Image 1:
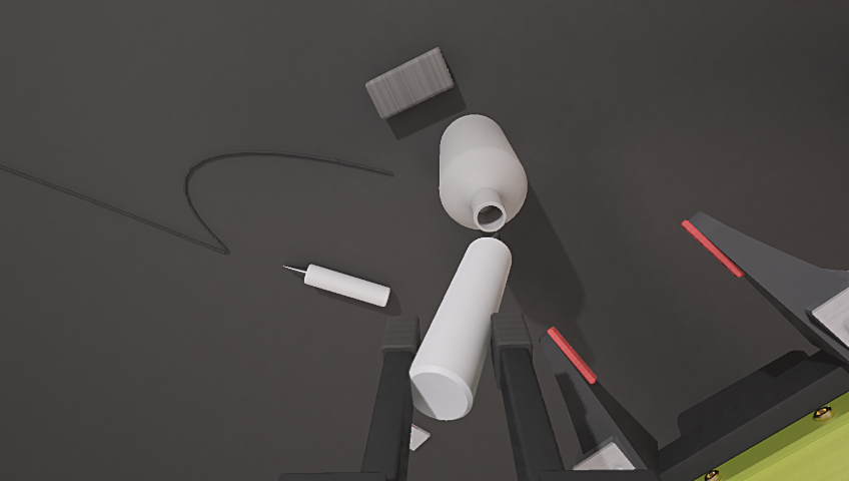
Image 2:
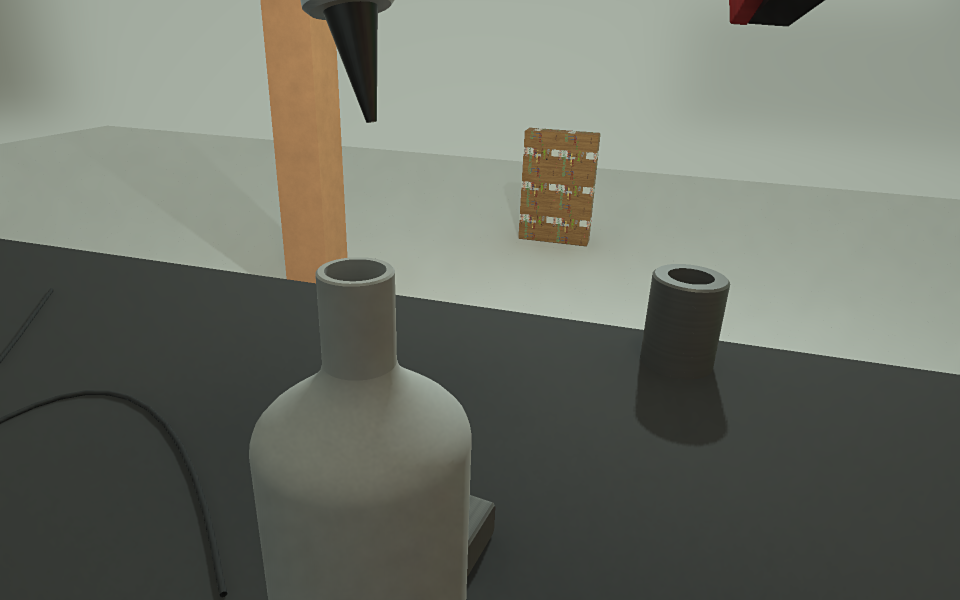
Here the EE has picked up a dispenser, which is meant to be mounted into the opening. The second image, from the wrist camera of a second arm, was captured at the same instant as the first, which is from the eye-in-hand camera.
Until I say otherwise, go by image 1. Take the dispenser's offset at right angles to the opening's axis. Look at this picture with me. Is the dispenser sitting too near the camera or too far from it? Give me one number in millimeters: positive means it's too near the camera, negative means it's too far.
+4.6 mm

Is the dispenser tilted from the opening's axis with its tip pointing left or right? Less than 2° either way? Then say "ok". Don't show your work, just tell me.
Right

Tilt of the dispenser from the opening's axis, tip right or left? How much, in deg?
15° right
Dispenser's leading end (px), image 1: x=497, y=234
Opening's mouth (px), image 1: x=490, y=217
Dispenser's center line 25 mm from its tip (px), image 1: x=486, y=264
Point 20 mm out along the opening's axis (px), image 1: x=494, y=236
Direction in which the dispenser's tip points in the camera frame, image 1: [0.30, -0.44, 0.85]
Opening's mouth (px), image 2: x=355, y=269
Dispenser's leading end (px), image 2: x=371, y=122
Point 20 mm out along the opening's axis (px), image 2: x=350, y=166
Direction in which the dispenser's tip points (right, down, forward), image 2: [0.16, 0.97, 0.21]
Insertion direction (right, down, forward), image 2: [-0.03, 0.92, 0.40]
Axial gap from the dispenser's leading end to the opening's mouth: 27.6 mm
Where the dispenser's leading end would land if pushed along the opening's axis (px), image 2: x=376, y=264
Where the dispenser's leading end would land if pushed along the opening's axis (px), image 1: x=490, y=207

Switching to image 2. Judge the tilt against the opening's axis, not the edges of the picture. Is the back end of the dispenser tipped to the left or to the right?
left

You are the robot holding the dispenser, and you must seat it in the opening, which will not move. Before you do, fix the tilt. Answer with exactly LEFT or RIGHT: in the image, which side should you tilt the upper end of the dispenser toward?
RIGHT
